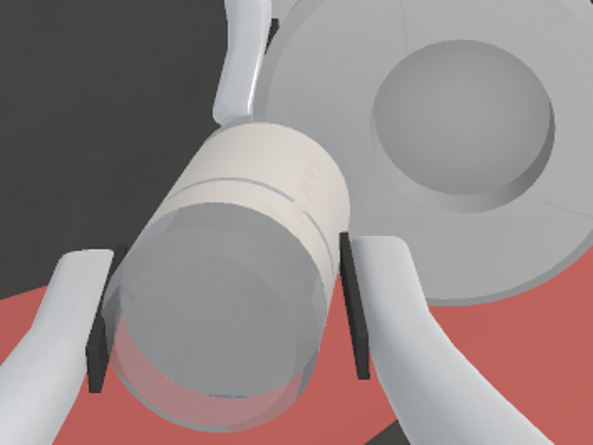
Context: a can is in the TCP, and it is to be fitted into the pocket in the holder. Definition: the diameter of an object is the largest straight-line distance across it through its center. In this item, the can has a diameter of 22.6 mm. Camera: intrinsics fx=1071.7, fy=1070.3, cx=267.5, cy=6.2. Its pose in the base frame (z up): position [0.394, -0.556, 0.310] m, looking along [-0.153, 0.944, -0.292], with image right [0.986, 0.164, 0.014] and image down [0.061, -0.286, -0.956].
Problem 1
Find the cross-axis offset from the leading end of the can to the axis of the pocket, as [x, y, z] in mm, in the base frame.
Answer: [25.5, 0.7, 7.1]
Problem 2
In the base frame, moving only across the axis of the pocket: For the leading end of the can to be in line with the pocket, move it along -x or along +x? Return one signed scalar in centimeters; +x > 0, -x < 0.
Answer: 2.55
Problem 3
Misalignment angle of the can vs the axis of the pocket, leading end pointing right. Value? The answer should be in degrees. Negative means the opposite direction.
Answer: 0
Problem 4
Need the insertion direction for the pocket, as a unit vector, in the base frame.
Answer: [0.00, 1.00, -0.09]
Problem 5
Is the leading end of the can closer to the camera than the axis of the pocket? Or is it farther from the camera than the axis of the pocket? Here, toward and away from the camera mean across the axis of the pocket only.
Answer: Farther
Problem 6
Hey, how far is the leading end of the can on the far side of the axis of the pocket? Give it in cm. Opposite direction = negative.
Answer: 1.09
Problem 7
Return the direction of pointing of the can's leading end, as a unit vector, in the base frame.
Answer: [0.00, 1.00, -0.09]
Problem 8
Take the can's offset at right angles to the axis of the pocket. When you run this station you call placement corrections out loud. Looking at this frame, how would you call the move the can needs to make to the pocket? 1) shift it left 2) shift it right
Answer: 2
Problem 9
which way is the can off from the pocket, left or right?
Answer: left
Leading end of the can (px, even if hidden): [272, 187]
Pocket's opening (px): [461, 128]
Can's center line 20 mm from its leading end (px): [245, 246]
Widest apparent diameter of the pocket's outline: 185 px
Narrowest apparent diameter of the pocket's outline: 173 px
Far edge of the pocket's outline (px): [441, 211]
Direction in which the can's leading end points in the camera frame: [0.16, -0.19, 0.97]
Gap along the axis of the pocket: 1.10 cm
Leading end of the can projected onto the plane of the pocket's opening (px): [284, 160]
